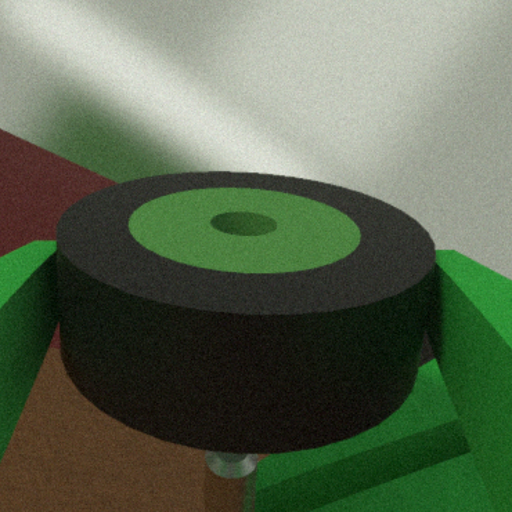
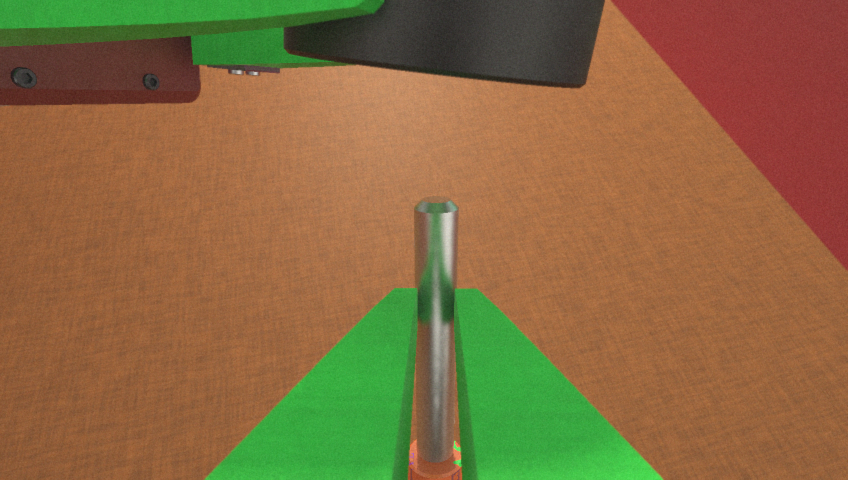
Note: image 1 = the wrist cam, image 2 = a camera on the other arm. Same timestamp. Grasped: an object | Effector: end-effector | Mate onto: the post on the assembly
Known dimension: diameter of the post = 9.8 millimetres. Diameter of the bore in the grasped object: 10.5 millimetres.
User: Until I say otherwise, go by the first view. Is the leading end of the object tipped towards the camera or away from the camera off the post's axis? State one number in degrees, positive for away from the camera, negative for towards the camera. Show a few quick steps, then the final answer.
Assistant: If it were straight, the object would be seen about 52° from end-on
It's seen about 59° from end-on
Its back end leans 59 - 52 = 7° away from the camera, so its leading end points towards the camera
Final answer: -7
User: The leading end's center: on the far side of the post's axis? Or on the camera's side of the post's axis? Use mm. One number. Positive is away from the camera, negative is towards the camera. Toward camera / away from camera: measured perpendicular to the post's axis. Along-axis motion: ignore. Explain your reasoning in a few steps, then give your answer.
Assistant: The first view: leading end at (237, 335), post at (231, 449)
The second view: leading end at (435, 69), post at (436, 199)
Let g be the gap along the axis, d the offset away from the first view's camera, and s the offset to the right in the first view
s ≈ 0.1 mm
In the first view it looks 17.4 mm out along the axis: 0.67 g + 0.74 d = 17.4
In the second view it looks 25.4 mm out along the axis: 0.97 g - 0.09 d - 0.22 s = 25.4
Solving: g = 26.2 mm, d = -0.2 mm
Final answer: -0.2
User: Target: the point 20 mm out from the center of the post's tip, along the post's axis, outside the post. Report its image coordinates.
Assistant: (235, 362)
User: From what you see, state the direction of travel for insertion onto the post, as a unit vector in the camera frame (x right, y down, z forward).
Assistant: [-0.02, 0.91, 0.42]
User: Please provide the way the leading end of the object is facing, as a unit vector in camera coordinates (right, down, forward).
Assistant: [-0.04, 0.95, 0.30]
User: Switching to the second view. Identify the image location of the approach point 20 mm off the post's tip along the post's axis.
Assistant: (436, 102)
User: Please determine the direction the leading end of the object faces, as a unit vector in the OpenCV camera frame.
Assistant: [-0.11, 0.92, 0.38]
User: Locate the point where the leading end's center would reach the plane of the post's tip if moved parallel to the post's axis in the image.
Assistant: (434, 199)
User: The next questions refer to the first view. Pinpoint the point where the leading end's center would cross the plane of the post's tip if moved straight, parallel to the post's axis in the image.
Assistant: (232, 450)
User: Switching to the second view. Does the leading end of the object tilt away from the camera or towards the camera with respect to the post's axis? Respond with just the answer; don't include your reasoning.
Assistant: away
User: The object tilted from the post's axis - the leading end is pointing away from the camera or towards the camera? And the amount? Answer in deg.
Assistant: 3° away
